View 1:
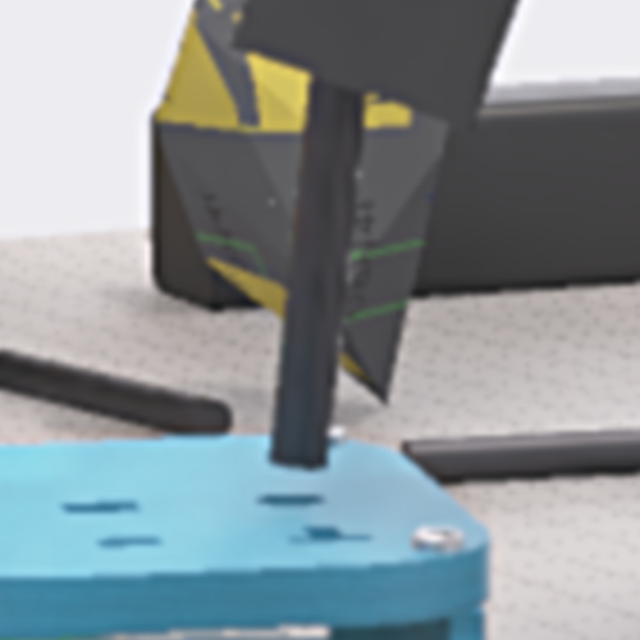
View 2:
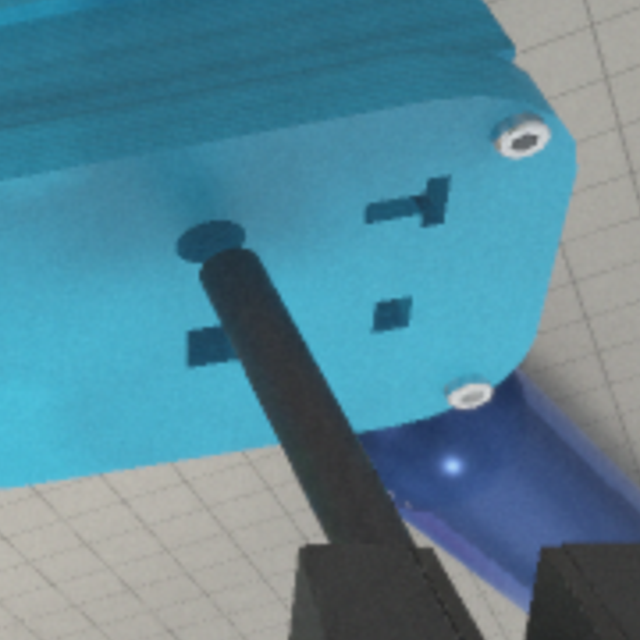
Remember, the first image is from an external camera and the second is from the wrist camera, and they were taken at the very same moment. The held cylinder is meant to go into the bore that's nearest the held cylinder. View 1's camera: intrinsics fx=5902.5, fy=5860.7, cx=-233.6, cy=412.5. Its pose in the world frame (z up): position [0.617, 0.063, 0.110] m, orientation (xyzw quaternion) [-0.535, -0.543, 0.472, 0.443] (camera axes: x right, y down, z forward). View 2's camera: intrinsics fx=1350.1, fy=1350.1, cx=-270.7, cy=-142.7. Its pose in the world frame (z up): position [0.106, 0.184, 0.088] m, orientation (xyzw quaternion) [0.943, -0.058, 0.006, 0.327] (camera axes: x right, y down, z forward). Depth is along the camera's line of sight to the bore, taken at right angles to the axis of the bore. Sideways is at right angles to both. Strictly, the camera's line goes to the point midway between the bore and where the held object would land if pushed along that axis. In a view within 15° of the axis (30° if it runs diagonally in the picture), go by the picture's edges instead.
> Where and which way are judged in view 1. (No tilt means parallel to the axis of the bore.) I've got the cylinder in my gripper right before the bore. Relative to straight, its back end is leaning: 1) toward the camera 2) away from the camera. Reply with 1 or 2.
1
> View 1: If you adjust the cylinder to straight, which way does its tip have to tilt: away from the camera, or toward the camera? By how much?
Toward the camera, 3 degrees
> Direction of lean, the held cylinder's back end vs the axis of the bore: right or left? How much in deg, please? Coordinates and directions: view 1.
6° right
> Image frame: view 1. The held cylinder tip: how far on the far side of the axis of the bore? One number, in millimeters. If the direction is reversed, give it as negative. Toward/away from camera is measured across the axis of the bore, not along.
-0.4
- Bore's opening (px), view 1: (291,499)
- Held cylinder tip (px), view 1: (298,463)
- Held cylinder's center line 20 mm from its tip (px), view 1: (323,226)
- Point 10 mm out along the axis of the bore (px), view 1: (289,380)
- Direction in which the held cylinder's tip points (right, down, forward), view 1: [-0.08, 0.97, 0.22]
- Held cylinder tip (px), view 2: (229,269)
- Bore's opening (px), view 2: (210,242)
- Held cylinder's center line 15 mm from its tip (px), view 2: (315,435)
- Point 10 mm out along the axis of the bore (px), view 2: (253,352)
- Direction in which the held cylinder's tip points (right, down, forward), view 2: [-0.09, -0.52, 0.85]
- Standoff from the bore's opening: 3.1 mm
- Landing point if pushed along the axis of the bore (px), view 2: (216,237)
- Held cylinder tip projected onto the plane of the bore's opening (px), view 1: (298,500)
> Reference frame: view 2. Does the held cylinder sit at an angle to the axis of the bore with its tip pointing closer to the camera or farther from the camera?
Farther
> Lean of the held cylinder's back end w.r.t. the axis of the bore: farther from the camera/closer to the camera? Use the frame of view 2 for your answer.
Closer
